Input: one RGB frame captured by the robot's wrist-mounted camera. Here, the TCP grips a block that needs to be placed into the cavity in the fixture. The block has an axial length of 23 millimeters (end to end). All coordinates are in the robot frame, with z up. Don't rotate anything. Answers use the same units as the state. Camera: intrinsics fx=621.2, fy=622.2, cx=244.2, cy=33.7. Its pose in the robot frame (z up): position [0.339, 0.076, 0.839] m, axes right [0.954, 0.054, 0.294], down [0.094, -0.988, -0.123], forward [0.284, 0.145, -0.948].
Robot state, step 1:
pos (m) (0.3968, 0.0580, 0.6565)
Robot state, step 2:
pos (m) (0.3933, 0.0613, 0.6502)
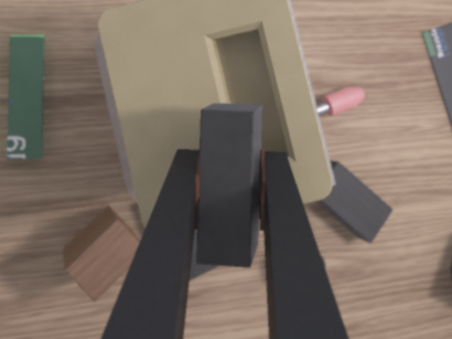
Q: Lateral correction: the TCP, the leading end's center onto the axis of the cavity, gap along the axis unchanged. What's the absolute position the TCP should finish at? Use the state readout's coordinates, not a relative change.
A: (0.3947, 0.0842, 0.6535)

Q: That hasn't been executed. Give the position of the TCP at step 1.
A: (0.3968, 0.0580, 0.6565)
